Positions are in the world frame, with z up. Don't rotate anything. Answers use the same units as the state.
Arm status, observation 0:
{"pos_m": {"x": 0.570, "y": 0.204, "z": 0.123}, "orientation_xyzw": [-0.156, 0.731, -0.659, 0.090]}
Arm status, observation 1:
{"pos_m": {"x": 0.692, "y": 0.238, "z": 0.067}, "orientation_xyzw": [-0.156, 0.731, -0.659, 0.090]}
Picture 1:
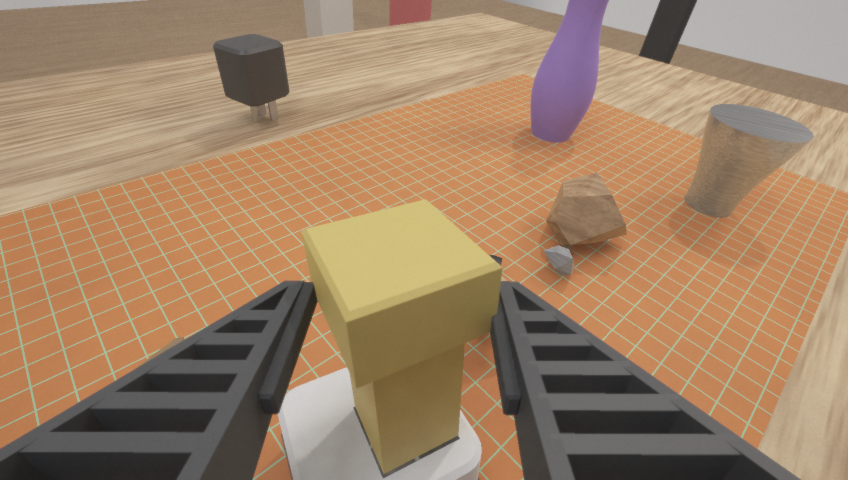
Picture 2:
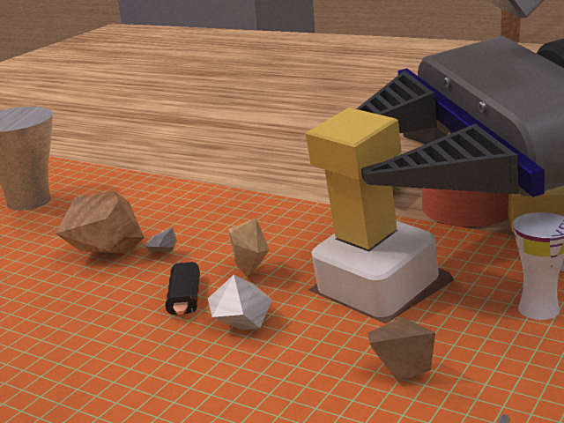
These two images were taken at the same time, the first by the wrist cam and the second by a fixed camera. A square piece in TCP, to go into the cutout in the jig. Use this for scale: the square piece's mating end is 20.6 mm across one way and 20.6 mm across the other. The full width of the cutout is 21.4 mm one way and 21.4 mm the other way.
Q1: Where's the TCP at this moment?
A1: {"x": 0.692, "y": 0.238, "z": 0.067}
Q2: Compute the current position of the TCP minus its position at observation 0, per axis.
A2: {"x": 0.122, "y": 0.034, "z": -0.056}
